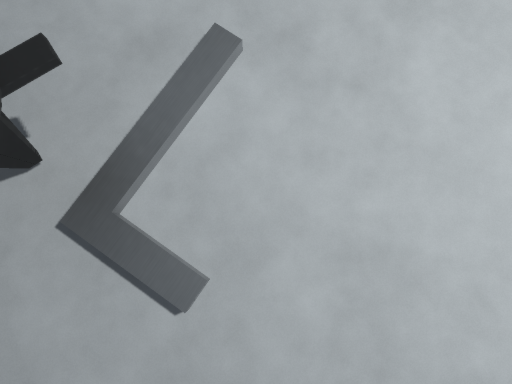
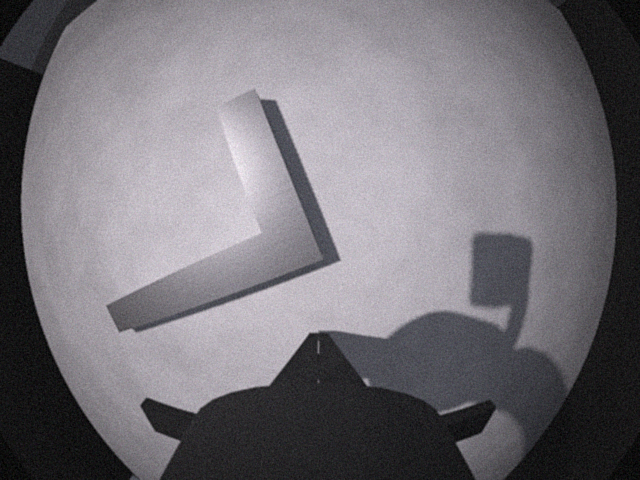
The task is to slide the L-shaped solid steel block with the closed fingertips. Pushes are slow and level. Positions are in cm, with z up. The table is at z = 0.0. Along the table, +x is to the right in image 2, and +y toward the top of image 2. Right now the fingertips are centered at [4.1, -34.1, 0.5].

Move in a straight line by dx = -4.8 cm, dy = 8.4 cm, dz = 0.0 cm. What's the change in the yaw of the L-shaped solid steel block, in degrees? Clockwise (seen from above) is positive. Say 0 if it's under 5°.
-29

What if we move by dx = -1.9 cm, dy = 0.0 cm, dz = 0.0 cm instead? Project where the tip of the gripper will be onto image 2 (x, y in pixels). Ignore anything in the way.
[286, 336]

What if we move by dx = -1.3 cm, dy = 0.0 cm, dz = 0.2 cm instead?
[296, 338]

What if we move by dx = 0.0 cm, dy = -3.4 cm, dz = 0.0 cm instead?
[318, 379]
